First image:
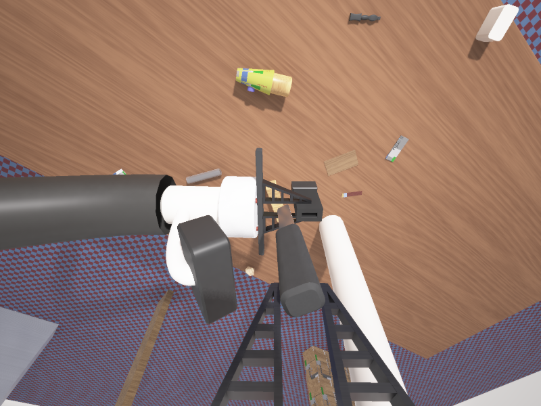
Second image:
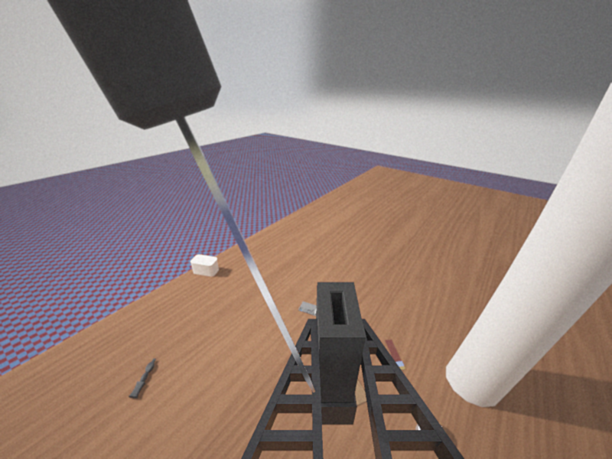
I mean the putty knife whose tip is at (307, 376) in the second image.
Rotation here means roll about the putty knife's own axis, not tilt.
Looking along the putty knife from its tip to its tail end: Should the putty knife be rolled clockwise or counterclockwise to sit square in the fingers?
Counterclockwise
